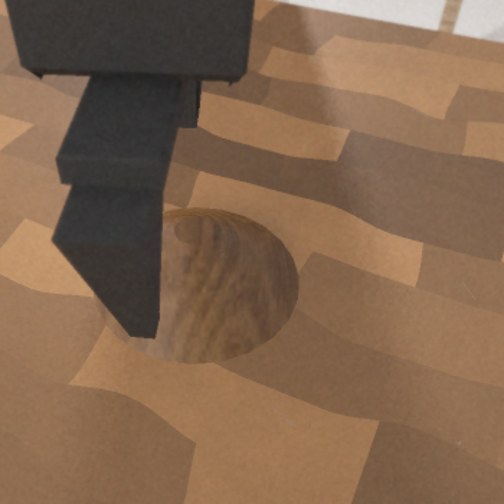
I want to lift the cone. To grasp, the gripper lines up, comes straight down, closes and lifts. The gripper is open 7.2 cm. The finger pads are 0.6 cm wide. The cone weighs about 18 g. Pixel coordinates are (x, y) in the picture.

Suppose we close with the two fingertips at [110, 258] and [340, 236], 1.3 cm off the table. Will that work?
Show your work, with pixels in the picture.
Way in: clear.
The fingers overlap it by 0.8 cm from their tips.
They meet a corner or a slope.
That's too steep for friction to hold.
Answer: No
